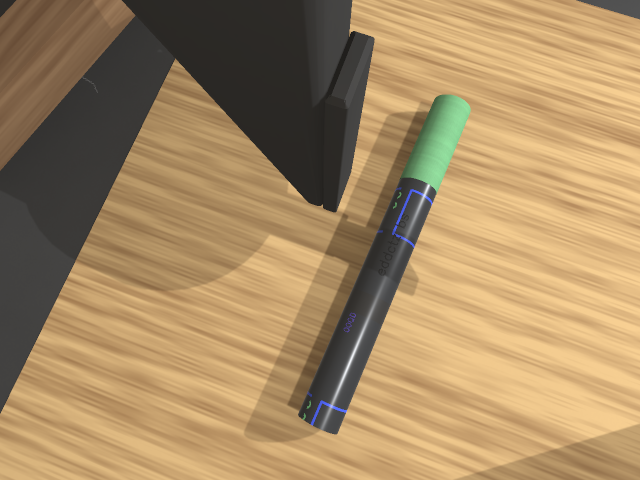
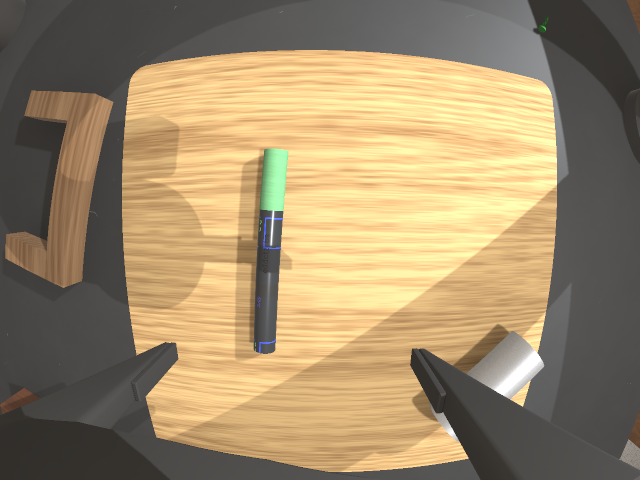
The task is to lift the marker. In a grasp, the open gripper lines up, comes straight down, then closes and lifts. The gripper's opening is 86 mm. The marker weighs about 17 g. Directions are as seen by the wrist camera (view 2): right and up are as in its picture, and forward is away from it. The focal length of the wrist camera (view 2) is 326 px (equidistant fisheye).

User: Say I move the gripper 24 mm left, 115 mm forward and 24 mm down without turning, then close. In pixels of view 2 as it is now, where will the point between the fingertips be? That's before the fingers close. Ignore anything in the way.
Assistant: (271, 332)

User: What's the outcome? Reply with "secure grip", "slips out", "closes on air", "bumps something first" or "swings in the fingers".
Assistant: secure grip
